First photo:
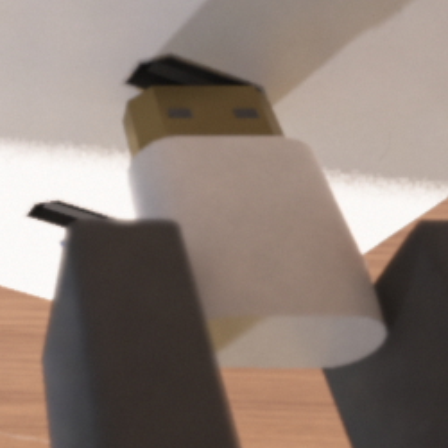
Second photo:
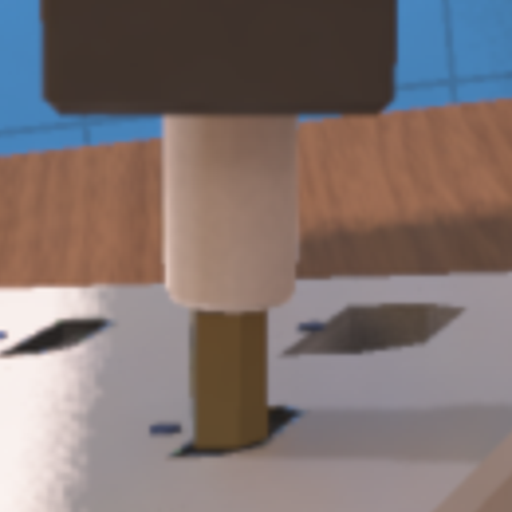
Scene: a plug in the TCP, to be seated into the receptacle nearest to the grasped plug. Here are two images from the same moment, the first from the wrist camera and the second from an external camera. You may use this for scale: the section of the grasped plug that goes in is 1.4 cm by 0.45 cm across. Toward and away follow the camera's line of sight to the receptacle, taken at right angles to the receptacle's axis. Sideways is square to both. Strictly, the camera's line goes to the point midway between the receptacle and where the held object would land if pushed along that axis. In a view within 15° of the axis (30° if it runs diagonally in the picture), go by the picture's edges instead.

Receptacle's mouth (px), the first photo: (201, 89)
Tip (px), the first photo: (196, 102)
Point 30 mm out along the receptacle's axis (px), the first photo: (234, 362)
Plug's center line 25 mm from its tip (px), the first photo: (267, 309)
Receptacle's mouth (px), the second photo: (244, 430)
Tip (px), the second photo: (227, 416)
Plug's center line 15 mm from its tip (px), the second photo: (228, 181)
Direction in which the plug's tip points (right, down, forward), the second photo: [-0.01, 0.93, 0.38]
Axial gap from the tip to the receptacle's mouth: 1 mm
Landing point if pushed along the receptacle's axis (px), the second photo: (228, 431)
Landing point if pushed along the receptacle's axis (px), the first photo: (195, 96)
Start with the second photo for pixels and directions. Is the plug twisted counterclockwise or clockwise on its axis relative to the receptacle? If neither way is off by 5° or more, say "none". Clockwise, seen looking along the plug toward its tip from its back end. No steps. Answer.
Counterclockwise
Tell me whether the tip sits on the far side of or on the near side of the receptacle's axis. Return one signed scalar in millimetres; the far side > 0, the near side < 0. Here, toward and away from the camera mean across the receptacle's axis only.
0
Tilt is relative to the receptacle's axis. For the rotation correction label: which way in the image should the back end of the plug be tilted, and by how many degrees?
Left, 5°
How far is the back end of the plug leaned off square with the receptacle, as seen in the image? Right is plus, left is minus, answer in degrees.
5°
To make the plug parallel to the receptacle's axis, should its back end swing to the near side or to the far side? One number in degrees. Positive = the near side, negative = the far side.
-7
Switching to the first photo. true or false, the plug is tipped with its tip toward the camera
false
